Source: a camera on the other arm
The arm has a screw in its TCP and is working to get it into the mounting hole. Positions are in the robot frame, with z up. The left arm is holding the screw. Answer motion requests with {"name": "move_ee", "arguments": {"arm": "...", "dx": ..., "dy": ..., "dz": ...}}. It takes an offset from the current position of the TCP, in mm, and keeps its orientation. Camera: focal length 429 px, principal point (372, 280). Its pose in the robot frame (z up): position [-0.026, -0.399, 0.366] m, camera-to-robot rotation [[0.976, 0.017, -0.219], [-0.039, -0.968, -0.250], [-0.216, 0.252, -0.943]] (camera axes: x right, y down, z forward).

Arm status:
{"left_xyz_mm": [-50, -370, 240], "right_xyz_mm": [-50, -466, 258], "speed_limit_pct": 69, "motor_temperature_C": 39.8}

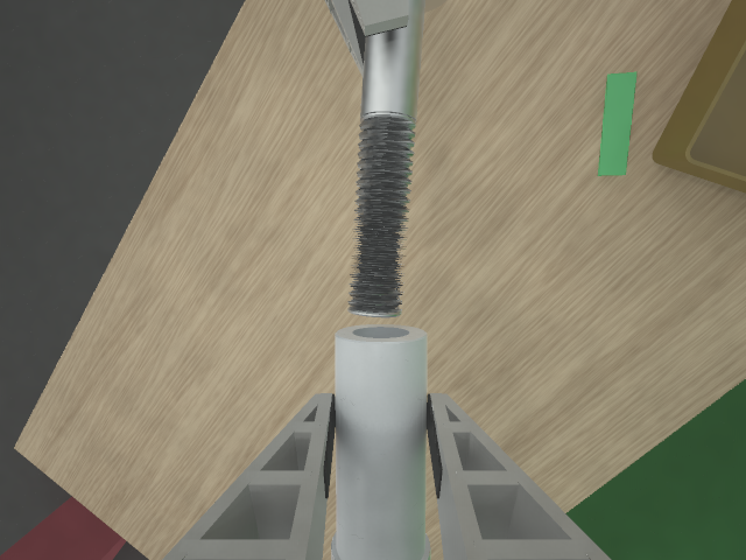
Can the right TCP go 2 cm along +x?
{"name": "move_ee", "arguments": {"arm": "right", "dx": 20, "dy": 0, "dz": 0}}
